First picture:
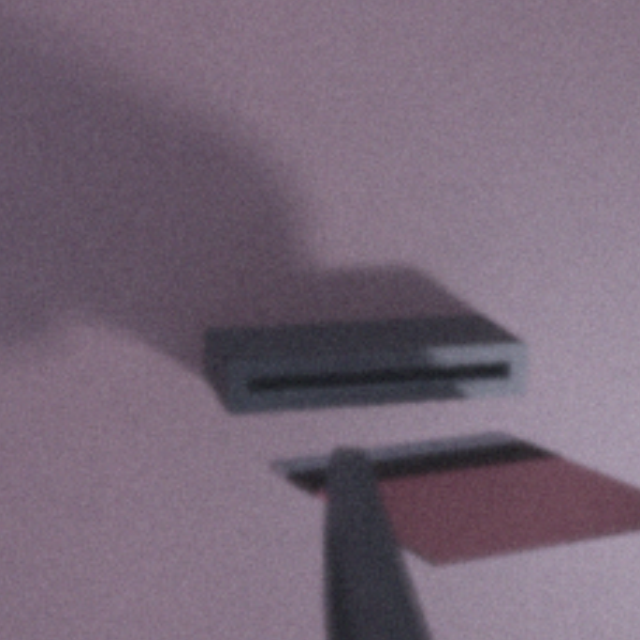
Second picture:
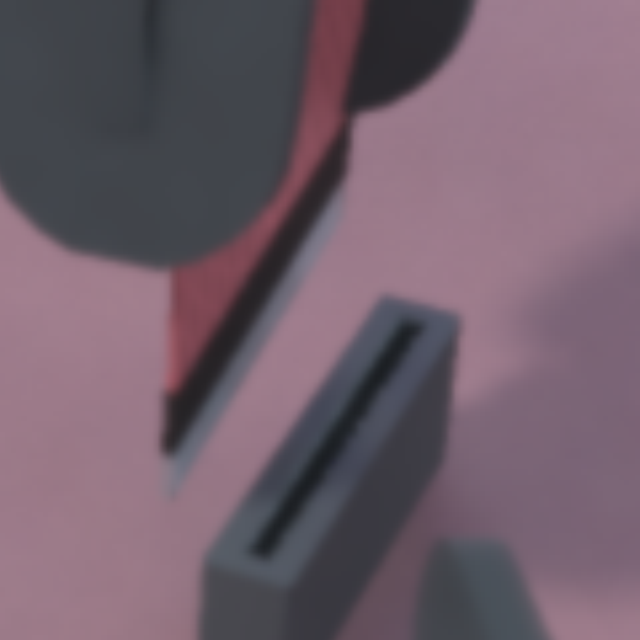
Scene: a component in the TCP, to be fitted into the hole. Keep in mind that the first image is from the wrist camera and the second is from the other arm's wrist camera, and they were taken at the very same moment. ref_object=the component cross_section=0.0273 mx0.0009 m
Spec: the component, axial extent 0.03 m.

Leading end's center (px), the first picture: x=388, y=449
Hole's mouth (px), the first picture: x=380, y=378
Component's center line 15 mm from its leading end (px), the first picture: x=474, y=490
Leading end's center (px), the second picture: x=255, y=350
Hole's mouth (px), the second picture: x=339, y=430
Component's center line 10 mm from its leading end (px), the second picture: x=263, y=241
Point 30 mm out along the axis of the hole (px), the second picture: x=378, y=17
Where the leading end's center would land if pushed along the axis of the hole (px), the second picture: x=251, y=403
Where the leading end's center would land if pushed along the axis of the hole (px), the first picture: x=375, y=435

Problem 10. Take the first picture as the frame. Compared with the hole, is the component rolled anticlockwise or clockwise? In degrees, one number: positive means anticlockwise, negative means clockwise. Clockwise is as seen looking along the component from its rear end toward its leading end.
-1

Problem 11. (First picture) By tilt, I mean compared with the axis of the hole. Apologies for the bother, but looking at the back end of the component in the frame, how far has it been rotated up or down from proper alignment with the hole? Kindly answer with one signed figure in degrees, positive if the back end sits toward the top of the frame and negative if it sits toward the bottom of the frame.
+5°

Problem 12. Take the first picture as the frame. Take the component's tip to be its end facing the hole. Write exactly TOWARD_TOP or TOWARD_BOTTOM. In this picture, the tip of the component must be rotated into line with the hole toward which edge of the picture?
TOWARD_TOP

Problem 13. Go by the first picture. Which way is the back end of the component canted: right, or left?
It's canted right.

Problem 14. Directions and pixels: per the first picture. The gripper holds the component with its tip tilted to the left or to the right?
The tip is tilted to the left.

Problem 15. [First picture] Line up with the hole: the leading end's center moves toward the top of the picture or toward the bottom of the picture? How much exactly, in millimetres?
Up, 6 mm

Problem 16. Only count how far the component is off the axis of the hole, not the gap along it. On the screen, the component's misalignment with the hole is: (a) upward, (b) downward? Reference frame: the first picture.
(b) downward

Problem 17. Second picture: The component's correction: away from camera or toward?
Toward the camera.
